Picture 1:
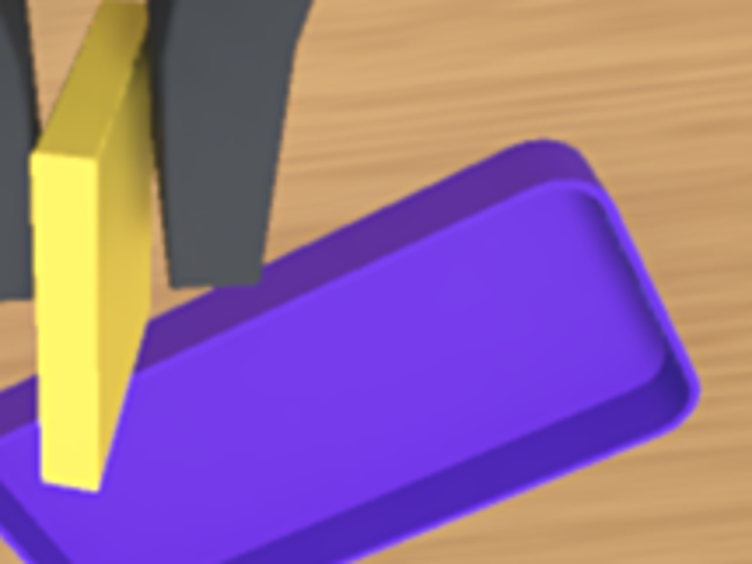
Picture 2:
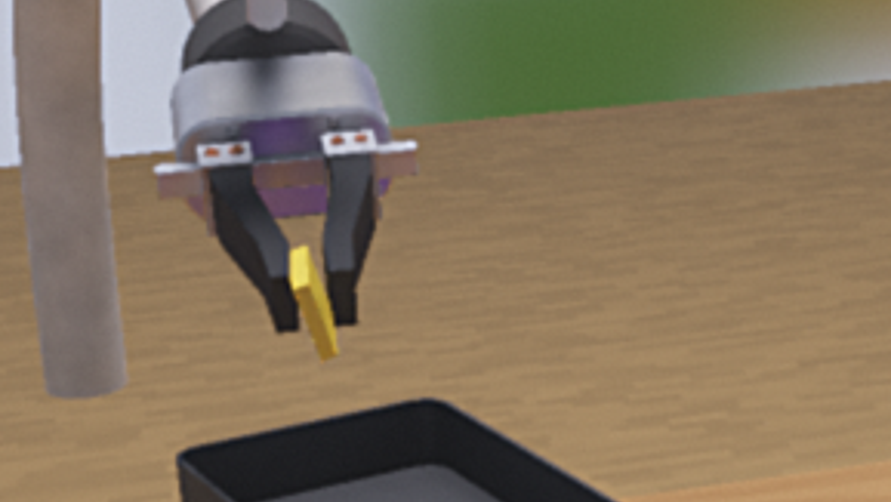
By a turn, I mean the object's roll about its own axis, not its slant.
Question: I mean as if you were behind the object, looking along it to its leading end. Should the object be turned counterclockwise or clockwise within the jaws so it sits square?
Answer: Counterclockwise
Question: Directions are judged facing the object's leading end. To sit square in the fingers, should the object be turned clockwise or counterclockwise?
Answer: Clockwise
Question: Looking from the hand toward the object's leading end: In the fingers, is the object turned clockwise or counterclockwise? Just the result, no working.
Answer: Clockwise
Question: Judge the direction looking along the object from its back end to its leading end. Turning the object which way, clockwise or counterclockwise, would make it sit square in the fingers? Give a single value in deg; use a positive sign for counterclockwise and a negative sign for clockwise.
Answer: 15
